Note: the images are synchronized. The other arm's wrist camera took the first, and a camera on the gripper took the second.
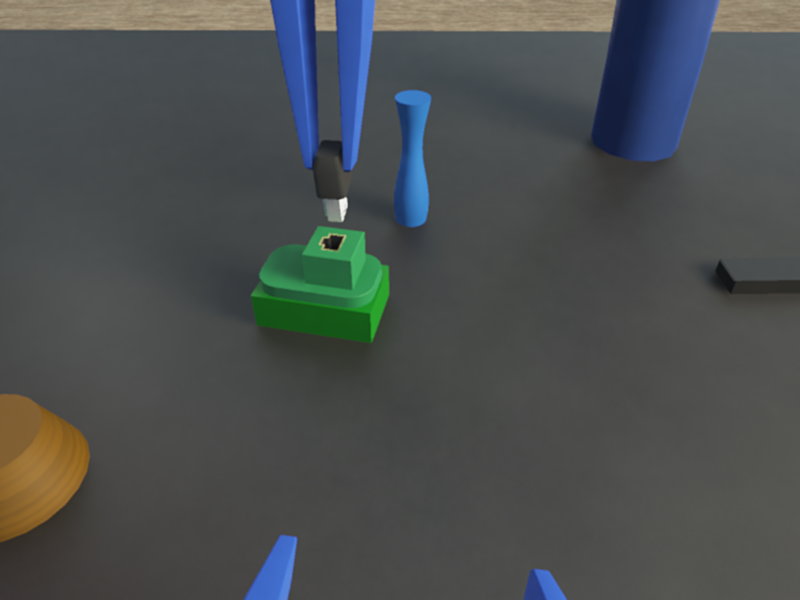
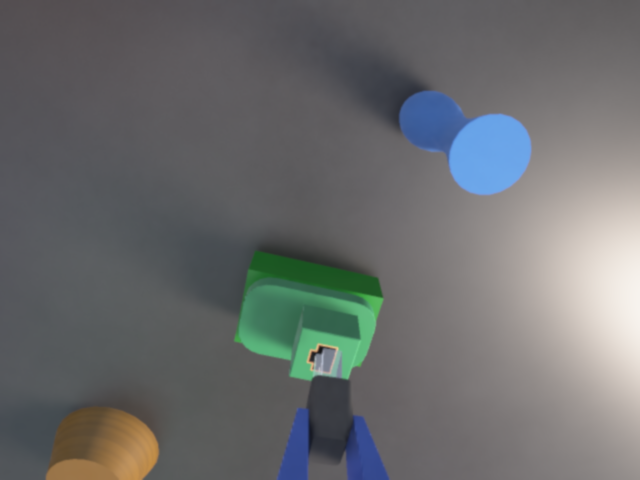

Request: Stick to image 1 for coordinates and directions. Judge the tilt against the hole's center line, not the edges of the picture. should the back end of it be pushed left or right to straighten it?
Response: right

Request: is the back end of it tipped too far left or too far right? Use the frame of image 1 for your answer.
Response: left

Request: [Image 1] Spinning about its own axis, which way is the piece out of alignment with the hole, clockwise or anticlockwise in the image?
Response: It's out anticlockwise.

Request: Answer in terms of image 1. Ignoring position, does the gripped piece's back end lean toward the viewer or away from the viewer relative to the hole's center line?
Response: Toward

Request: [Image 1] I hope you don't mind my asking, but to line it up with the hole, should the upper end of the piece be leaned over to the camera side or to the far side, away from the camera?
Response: Far side

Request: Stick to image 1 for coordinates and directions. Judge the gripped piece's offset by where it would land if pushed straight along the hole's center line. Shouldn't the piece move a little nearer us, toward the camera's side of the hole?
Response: Yes
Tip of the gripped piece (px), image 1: [337, 213]
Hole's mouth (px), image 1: [333, 242]
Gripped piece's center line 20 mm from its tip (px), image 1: [333, 179]
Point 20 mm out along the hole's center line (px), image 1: [331, 205]
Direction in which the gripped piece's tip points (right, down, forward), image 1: [0.03, 0.68, 0.74]
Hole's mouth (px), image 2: [324, 359]
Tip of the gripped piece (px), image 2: [330, 360]
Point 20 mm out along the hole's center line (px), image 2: [324, 395]
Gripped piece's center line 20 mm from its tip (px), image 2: [328, 406]
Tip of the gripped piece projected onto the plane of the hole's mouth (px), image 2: [329, 342]
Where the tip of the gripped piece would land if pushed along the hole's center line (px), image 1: [339, 233]
